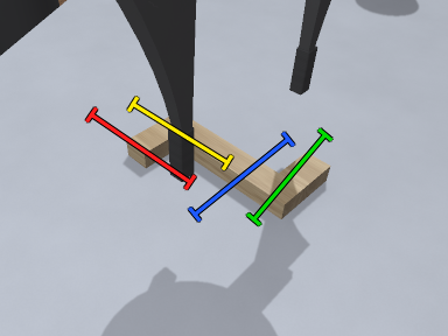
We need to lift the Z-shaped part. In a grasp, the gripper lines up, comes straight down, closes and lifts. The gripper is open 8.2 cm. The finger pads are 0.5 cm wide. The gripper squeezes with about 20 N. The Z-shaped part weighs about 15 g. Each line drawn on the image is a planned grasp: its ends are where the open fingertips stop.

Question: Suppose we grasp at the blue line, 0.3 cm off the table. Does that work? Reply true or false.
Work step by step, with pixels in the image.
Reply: Open fingertips: (194, 214) and (288, 139)
Way in: clear.
The fingers overlap it by 0.8 cm from their tips.
Width at the pads: 1.5 cm
Once gripped, the pads press on it head-on.
Weight: about 15 g
Center of mass: (225, 160), 1.3 cm horizontally from the middle of where it's gripped
The pads can hold that.
Answer: true
